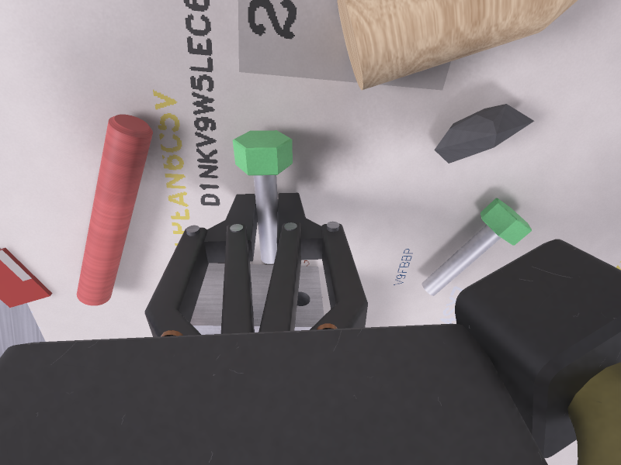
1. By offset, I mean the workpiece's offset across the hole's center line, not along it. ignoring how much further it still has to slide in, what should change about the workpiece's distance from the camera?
make it closer
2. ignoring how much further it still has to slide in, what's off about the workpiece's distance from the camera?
it's too far
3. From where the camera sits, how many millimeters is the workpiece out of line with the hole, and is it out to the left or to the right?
14.9 mm, to the left
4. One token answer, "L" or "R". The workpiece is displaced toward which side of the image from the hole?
L
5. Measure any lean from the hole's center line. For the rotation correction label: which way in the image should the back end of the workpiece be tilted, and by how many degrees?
Right, 5°
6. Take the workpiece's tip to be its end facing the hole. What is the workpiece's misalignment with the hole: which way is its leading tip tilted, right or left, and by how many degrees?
Right, 5 degrees
